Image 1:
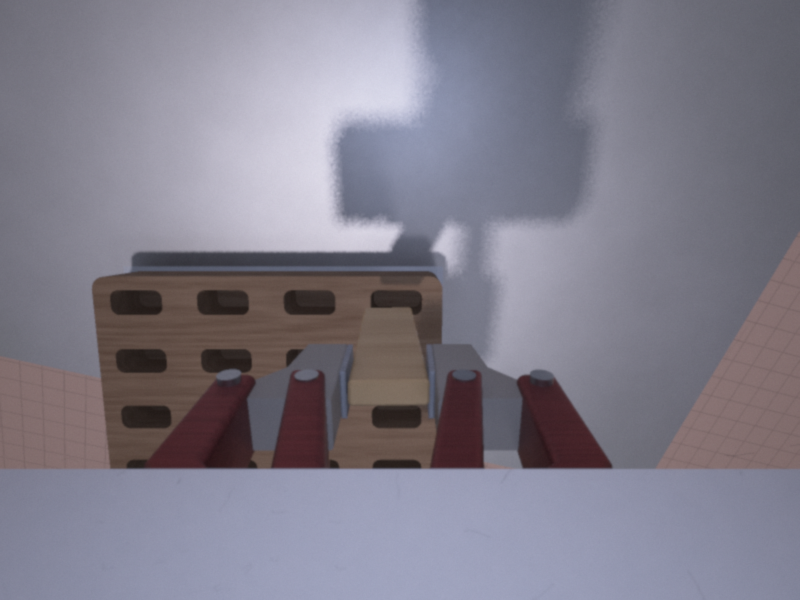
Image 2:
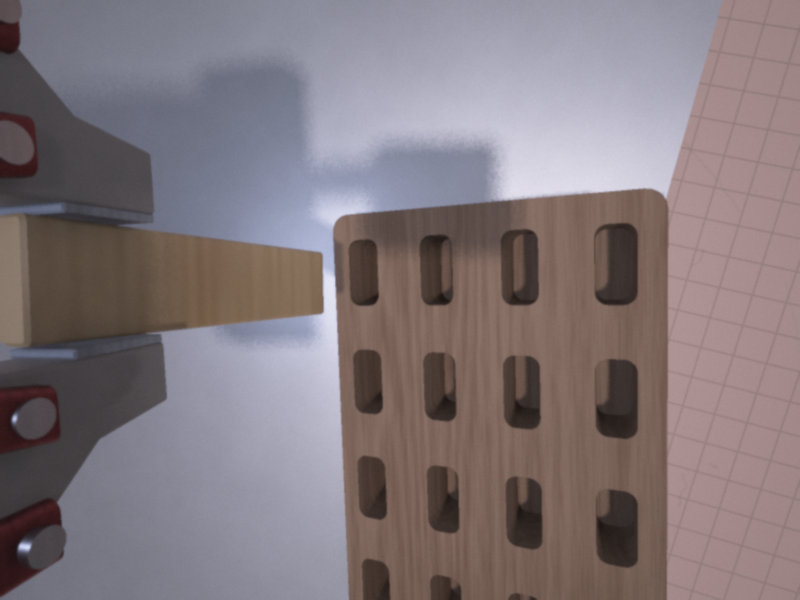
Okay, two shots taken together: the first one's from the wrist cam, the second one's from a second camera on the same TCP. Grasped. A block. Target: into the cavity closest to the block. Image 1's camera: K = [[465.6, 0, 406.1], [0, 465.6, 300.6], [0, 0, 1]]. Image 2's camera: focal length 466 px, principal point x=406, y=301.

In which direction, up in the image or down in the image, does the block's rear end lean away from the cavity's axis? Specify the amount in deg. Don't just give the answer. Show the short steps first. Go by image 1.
Tip at x=388, y=315
50 mm back along its center line: x=388, y=357
If it were straight, that would be at x=380, y=350
The difference has a component of 7.7 px down in the image
At about 3.72 px/mm, that's 7.7 / 3.72 = 2.1 mm
Its rear end leans asin(2.1 / 50) = 2° that way, so its tip points up in the image
So: Down, 2 degrees
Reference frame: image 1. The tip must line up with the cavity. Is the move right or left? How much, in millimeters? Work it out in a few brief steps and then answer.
Tip at x=388, y=315, cavity at x=396, y=302
Gap along the axis ≈ 29.2 mm
Pushed straight in, it lands at x=390, y=302
Its miss has a component of 5.6 px left
Scale that way ≈ 2.33 px/mm
Offset = 5.6 / 2.33 = 2.4 mm
So: Right, 2.4 mm
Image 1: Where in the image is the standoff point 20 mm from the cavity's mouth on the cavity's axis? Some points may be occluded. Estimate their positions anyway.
x=395, y=310
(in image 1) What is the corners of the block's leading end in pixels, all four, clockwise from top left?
x=365, y=309, x=410, y=308, x=410, y=321, x=365, y=321
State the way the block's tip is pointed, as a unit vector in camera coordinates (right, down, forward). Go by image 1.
[-0.04, -0.19, 0.98]
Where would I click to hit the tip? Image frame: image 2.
x=315, y=283
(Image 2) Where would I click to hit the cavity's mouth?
x=363, y=272
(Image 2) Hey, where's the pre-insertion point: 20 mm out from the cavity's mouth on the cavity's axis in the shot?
x=331, y=273
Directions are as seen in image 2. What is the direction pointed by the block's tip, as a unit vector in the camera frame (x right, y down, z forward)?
[0.35, -0.03, 0.94]
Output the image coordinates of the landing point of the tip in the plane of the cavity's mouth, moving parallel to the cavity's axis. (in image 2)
x=364, y=279
